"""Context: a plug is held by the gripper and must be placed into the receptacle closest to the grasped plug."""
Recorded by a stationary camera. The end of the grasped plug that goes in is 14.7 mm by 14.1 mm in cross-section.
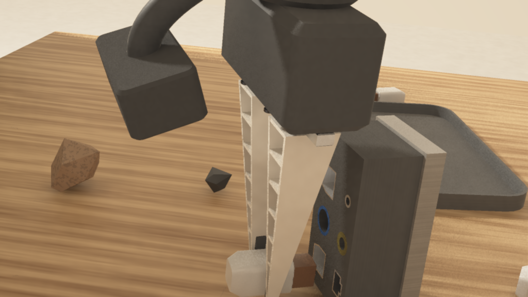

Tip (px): (311, 267)
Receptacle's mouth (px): (318, 258)
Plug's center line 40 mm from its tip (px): (241, 273)
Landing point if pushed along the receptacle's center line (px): (324, 266)
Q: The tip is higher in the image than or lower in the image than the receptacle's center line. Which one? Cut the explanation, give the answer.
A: Lower
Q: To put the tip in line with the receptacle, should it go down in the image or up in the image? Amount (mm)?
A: Up, 5 mm
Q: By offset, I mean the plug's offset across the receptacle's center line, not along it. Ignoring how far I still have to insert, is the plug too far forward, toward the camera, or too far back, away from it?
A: It's too far forward.
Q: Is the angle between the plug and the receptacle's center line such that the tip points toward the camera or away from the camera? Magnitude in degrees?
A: Toward, 2°
